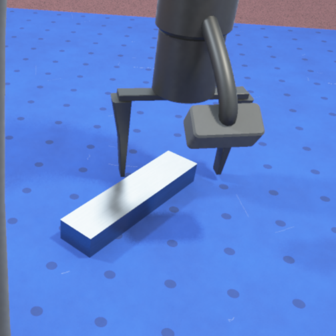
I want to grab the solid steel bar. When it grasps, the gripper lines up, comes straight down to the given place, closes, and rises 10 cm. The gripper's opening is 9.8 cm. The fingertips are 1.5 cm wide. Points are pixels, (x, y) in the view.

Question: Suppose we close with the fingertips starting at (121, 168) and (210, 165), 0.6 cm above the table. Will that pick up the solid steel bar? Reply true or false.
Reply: false
